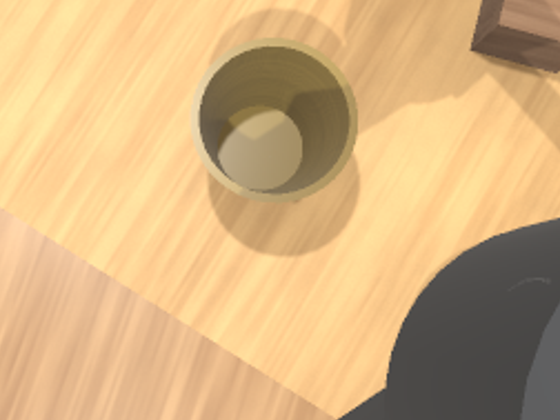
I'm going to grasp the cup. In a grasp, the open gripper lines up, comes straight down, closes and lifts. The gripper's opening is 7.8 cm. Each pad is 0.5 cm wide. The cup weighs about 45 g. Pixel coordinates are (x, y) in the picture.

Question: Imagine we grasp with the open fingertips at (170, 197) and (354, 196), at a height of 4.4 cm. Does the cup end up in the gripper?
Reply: No
